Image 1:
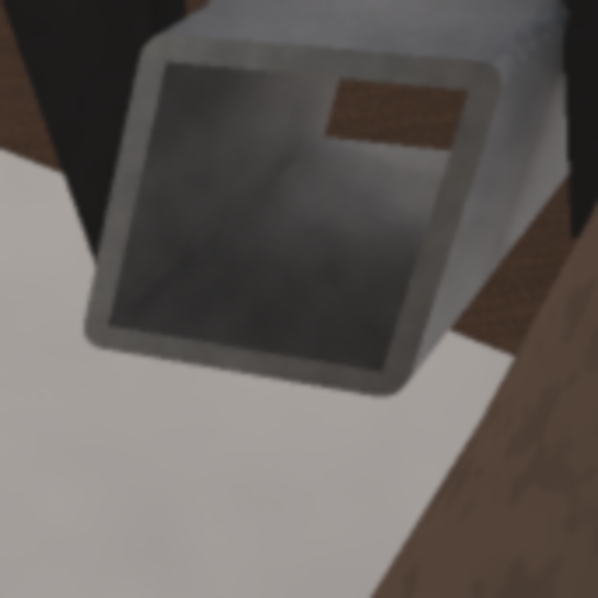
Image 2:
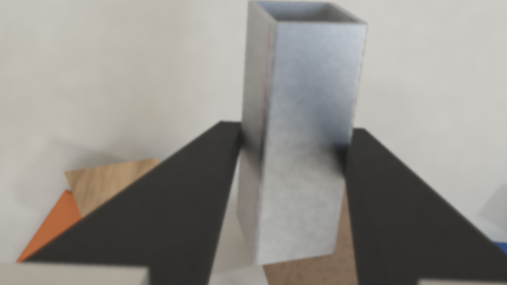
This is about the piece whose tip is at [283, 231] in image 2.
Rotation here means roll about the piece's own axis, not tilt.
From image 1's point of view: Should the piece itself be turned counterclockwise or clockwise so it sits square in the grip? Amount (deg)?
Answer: counterclockwise, 19 deg
